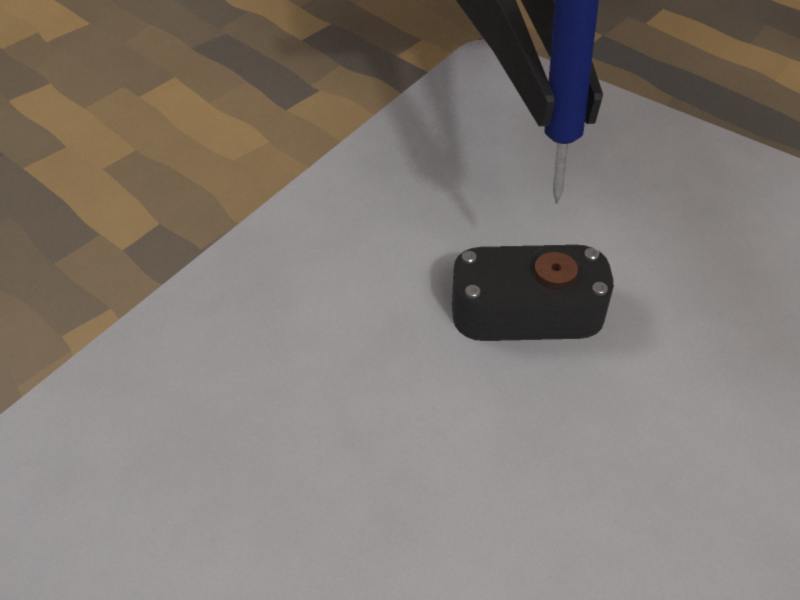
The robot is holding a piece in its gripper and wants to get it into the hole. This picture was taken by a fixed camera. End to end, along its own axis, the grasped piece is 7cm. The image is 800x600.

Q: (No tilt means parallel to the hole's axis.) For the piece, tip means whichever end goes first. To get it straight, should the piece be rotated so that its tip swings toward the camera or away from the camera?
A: Away from the camera
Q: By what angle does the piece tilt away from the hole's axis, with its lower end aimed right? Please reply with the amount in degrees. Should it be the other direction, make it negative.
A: 3
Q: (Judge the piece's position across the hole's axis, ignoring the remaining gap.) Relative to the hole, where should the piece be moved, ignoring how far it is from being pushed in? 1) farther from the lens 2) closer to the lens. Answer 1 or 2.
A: 1
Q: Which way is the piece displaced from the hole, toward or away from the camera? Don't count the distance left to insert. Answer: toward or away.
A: toward
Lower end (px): [556, 203]
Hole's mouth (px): [556, 267]
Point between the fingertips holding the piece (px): [571, 112]
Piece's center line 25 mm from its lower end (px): [564, 130]
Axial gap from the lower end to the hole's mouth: 29.1 mm
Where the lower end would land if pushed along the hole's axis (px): [545, 268]
